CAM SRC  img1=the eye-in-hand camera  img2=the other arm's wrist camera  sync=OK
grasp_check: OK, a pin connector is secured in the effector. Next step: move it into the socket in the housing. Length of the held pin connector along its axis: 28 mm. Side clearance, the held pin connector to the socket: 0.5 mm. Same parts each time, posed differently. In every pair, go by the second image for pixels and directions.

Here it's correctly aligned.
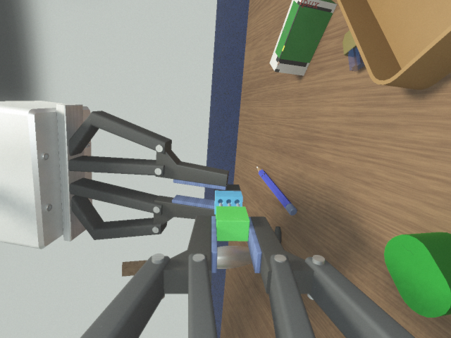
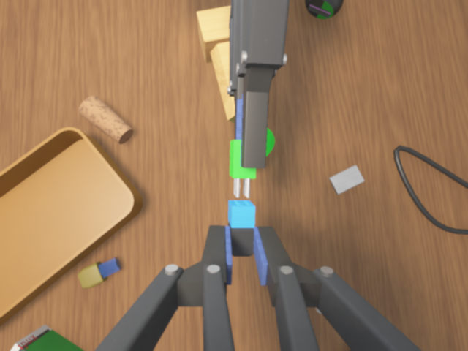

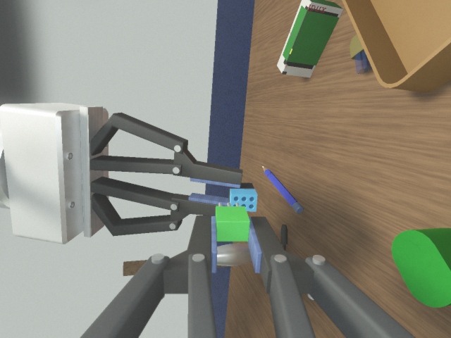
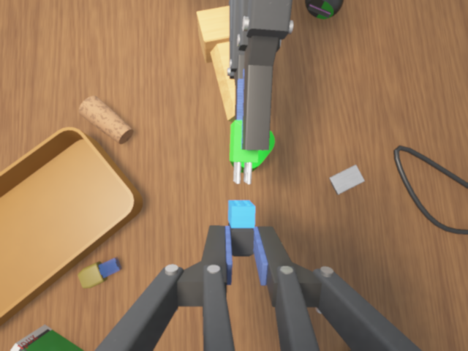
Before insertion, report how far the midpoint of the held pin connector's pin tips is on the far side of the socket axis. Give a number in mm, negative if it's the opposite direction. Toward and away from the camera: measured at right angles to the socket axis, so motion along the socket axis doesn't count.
-10.7
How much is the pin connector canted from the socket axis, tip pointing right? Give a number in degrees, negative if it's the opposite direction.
-1
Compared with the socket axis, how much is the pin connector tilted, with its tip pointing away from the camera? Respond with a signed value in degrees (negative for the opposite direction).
-1
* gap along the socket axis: 12.1 mm

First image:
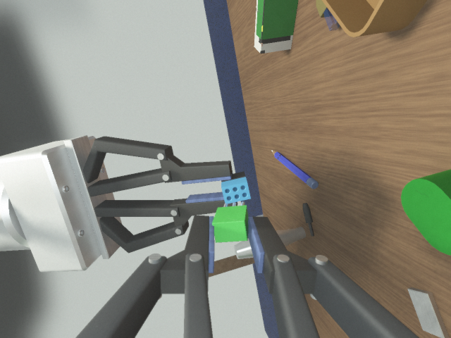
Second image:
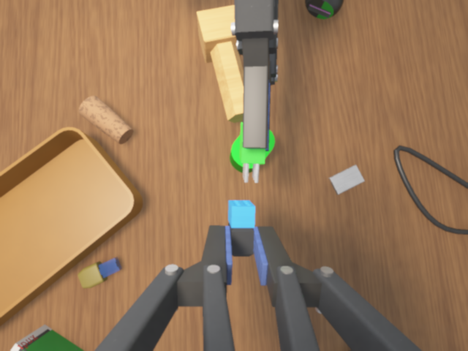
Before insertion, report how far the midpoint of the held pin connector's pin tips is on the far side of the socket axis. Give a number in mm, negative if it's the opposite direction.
-1.4
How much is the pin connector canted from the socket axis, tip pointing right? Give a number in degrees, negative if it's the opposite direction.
-1
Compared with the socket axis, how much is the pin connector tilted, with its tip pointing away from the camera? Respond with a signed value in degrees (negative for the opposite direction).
8
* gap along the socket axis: 12.6 mm

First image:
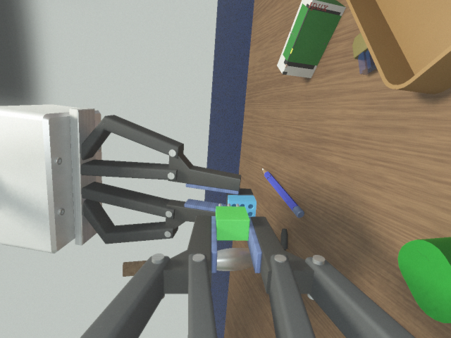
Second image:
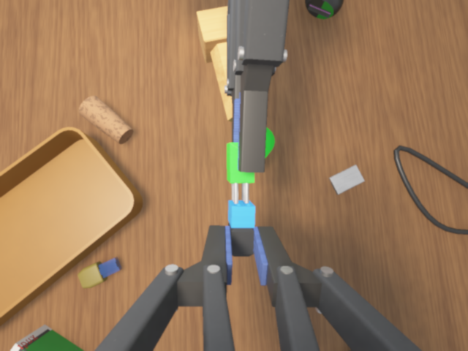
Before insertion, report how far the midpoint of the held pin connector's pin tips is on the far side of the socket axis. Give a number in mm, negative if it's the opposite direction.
-8.6
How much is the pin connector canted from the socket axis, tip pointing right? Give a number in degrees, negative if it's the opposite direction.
2
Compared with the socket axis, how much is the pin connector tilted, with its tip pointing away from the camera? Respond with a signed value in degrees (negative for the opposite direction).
0
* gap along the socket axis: 2.6 mm

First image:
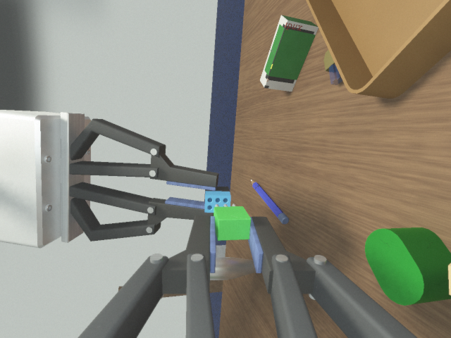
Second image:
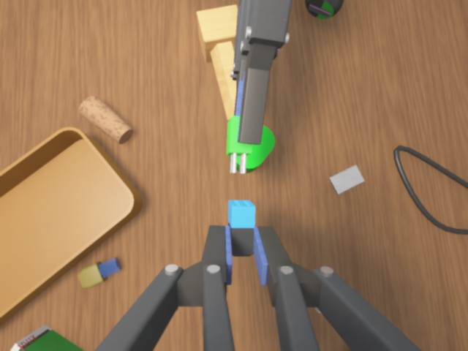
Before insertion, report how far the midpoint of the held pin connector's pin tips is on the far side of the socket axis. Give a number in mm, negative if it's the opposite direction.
3.8
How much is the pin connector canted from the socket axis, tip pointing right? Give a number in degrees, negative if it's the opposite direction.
-1
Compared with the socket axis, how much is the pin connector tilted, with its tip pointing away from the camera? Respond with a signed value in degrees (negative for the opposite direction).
-7
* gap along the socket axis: 15.4 mm

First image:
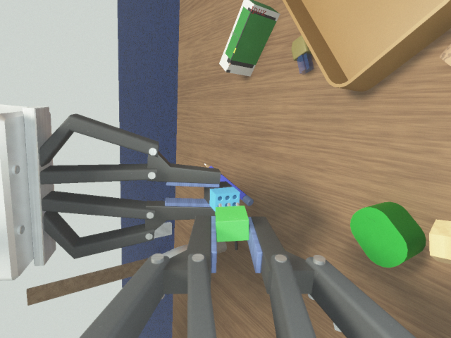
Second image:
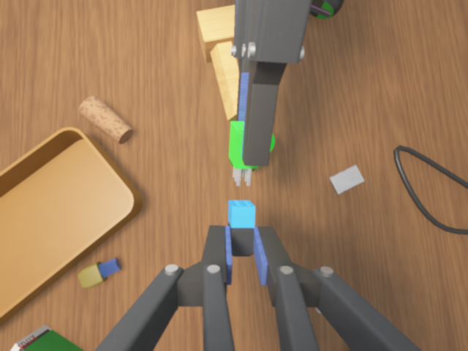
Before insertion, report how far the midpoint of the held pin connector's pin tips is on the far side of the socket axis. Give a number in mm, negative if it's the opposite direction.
-4.0
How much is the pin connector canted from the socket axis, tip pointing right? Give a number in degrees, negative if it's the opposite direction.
-3
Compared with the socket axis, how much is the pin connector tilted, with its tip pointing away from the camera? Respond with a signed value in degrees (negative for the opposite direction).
18
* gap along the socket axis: 12.1 mm
